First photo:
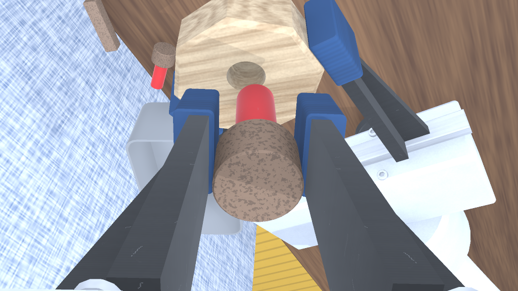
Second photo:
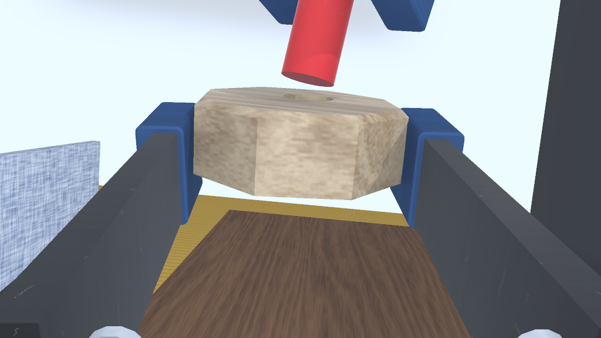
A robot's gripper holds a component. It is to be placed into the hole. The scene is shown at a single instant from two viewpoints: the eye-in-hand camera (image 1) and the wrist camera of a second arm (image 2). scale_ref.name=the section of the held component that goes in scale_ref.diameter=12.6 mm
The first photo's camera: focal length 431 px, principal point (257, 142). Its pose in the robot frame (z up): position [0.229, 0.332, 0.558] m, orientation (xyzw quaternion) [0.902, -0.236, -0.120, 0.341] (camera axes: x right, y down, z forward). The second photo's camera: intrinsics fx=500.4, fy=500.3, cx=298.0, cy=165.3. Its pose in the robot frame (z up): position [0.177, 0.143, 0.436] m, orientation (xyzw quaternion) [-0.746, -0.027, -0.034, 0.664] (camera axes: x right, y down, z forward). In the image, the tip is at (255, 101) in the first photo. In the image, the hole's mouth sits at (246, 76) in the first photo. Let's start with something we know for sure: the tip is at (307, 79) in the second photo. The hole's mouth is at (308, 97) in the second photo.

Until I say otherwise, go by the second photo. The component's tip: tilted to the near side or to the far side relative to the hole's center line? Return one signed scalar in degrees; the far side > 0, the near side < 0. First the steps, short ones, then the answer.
If it were straight, the component would be seen about 85° from end-on
It's seen about 99° from end-on
Its tail end leans 99 - 85 = 14° to the far side, so its tip points to the near side
Answer: -14
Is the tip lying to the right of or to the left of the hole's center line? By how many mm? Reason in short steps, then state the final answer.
Tip at (307, 79), hole at (308, 97)
Gap along the axis ≈ 5.0 mm
Pushed straight in, it lands at (305, 100)
Its miss has a component of 2.0 px left
Scale that way ≈ 4.14 px/mm
Offset = 2.0 / 4.14 = 0.5 mm
Answer: left, 0.5 mm
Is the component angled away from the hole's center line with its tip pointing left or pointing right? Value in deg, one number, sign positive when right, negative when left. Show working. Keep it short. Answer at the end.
Tip at (307, 79)
10 mm back along its center line: (317, 37)
If it were straight, that would be at (310, 35)
The difference has a component of 7.0 px right
At about 4.35 px/mm, that's 7.0 / 4.35 = 1.6 mm
Its tail end leans asin(1.6 / 10) = 9° that way, so its tip points left
Answer: -9
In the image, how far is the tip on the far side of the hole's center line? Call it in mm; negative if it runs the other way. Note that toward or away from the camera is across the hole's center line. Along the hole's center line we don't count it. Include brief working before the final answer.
The second photo: tip at (307, 79), hole at (308, 97)
The first photo: tip at (255, 101), hole at (246, 76)
Let g be the gap along the axis, d the offset away from the second photo's camera, and s the offset to the right in the second photo
s ≈ -0.5 mm
In the second photo it looks 4.1 mm out along the axis: 0.99 g + 0.12 d = 4.1
In the first photo it looks 7.9 mm out along the axis: 0.66 g - 0.64 d - 0.4 s = 7.9
Solving: g = 5.0 mm, d = -6.9 mm
Answer: -6.9
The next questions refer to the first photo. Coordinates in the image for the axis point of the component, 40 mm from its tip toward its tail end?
(257, 173)
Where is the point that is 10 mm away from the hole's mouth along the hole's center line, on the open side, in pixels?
(245, 98)
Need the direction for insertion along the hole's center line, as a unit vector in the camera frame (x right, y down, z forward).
[0.00, -0.76, 0.65]
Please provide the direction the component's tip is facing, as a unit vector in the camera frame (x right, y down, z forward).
[-0.02, -0.54, 0.84]
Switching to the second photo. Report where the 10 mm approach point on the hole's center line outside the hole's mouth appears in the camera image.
(311, 56)
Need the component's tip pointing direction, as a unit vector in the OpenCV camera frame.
[-0.23, 0.97, 0.01]
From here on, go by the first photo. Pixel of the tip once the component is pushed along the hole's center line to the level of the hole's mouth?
(255, 91)
